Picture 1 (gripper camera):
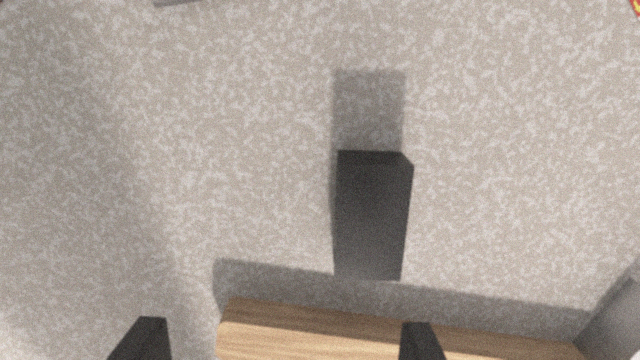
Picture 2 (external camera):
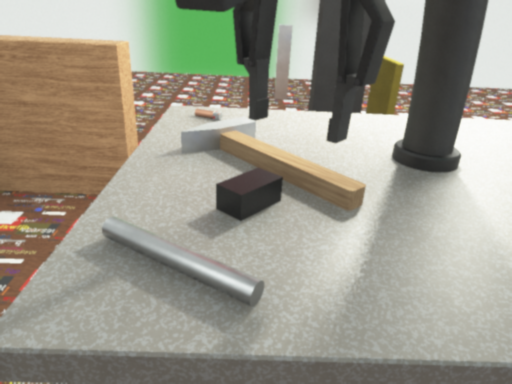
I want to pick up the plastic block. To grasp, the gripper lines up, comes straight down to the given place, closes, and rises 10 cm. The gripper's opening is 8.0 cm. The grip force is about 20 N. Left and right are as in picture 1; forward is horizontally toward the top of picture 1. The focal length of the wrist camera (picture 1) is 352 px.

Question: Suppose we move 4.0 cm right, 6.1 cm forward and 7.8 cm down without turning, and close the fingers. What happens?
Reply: The fingers miss it, and close on air.
